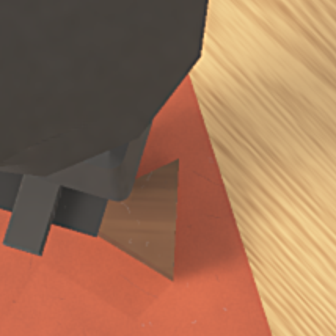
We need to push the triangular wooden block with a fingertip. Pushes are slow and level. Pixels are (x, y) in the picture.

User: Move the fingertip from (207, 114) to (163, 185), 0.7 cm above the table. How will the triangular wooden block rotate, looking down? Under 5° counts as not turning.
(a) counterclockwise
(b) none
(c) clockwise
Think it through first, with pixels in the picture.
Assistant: In the picture, it goes mostly down.
The center of mass is at (140, 219).
The push's line passes through the center of mass.
Pushing down, through the center of mass, slides it with almost no turn.
Answer: b
